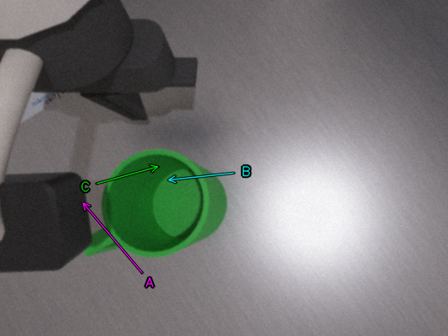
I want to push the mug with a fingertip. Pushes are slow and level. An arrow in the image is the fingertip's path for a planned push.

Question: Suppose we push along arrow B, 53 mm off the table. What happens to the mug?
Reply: It slides, and turns counterclockwise by about 30° (seen from above).
